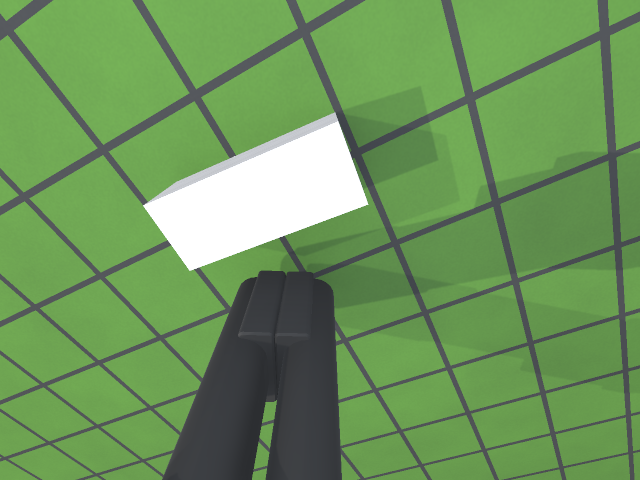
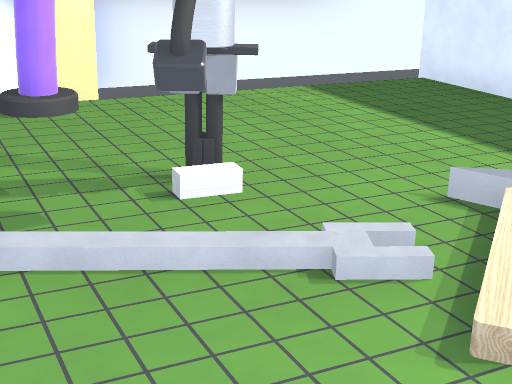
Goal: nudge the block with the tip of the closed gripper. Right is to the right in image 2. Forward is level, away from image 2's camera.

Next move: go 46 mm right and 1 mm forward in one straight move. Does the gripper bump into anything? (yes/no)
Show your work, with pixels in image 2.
Path of the gripper's tip: [204, 166] to [259, 167]
Height above the table: 9 mm to 9 mm
Nothing is in the way.
Answer: no
